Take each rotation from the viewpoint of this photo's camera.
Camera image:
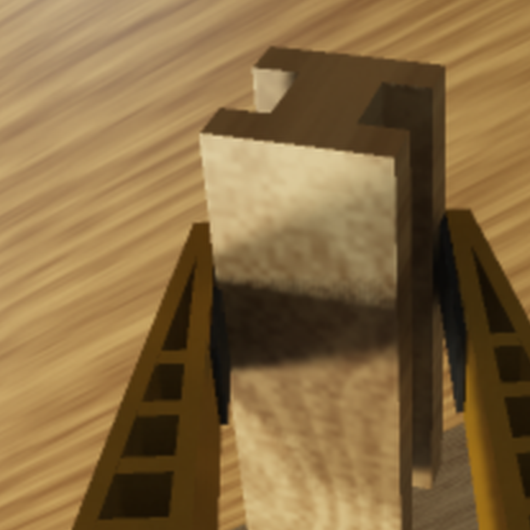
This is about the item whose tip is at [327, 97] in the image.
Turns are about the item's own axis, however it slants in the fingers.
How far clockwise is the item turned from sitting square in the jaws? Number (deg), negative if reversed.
20
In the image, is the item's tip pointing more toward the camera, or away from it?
toward
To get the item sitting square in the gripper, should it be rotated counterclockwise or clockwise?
counterclockwise
